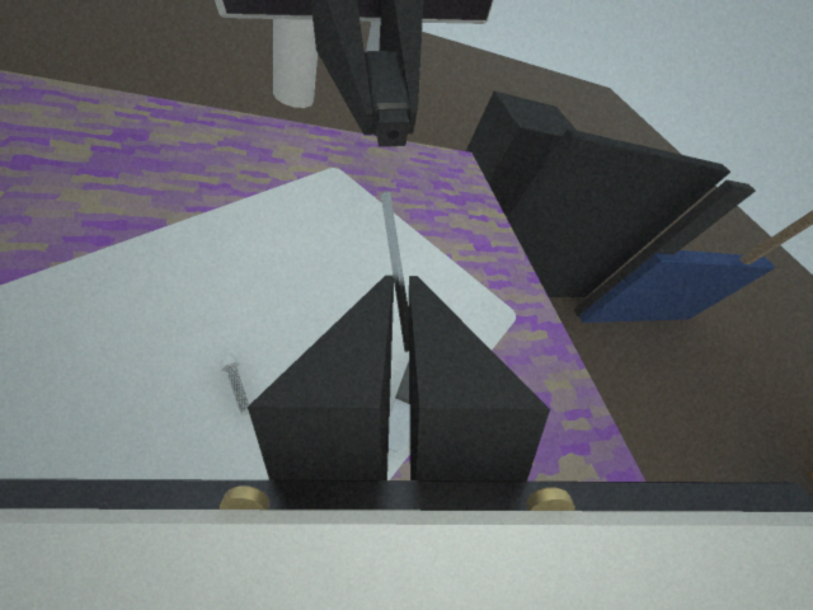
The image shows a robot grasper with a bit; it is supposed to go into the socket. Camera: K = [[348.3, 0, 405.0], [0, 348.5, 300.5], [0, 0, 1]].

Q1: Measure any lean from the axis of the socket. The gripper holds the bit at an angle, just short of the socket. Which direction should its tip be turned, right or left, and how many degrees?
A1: Left, 2 degrees

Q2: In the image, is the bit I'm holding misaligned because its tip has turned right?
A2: Yes

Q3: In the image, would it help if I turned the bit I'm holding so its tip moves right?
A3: No

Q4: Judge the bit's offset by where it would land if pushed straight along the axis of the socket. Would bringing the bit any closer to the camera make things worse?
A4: No

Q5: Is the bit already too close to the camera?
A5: No

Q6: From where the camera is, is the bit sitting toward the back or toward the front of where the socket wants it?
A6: back

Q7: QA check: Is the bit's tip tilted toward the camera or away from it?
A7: The tip is tilted 8° toward the camera.

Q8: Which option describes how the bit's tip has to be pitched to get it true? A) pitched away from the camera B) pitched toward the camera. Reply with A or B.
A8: A

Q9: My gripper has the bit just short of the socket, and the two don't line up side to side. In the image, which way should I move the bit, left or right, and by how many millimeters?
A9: Right, 5.9 mm
